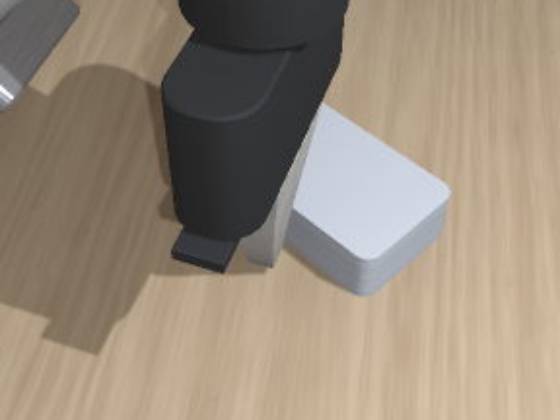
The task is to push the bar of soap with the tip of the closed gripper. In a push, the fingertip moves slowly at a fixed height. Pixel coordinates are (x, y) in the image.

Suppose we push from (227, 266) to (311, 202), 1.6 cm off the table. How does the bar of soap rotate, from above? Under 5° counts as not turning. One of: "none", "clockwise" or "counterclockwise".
none
